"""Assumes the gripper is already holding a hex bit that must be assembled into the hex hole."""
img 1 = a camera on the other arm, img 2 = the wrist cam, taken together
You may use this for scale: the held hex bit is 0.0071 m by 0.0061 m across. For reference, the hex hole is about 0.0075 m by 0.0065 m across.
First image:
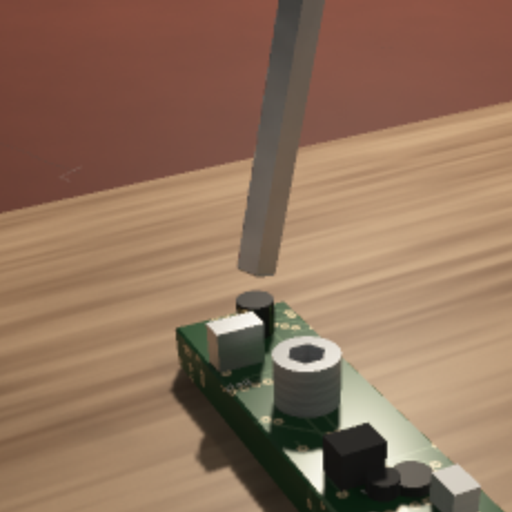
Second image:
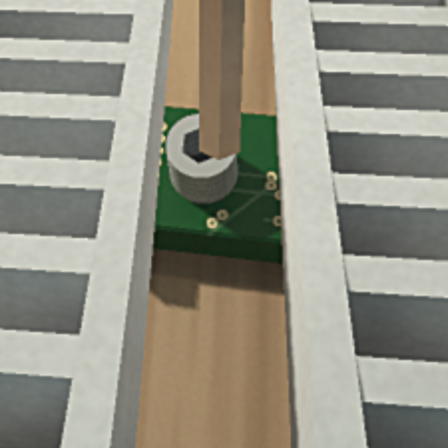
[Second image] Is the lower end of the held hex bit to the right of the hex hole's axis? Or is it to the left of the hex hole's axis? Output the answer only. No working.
right
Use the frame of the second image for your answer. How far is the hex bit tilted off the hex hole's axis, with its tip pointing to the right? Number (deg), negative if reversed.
-4
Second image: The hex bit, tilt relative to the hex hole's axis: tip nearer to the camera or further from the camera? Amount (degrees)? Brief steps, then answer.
If it were straight, the hex bit would be seen about 30° from end-on
It's seen about 43° from end-on
Its rear end leans 43 - 30 = 13° further from the camera, so its tip points nearer to the camera
So: nearer, 13 deg
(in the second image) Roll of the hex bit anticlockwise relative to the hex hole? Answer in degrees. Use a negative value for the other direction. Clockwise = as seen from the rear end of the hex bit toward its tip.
5
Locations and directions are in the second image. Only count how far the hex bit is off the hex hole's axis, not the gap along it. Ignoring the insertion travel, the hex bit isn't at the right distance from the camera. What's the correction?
Move it farther from the camera.
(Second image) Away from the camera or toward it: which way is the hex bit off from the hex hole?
toward
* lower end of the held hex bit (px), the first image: (255, 269)
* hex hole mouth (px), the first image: (306, 353)
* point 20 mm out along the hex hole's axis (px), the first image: (304, 246)
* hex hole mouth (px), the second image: (200, 144)
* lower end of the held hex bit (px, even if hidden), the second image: (219, 144)
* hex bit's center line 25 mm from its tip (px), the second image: (221, 17)
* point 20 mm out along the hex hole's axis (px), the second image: (194, 81)
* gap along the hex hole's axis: 20.5 mm
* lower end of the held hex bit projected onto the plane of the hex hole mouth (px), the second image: (224, 207)
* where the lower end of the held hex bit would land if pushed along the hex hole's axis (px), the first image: (261, 382)
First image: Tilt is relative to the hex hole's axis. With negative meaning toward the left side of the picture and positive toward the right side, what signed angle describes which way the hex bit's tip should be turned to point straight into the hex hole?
+12°
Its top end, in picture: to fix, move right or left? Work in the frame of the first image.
left
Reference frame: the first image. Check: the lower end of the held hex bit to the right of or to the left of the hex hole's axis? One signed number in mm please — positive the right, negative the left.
-8.2
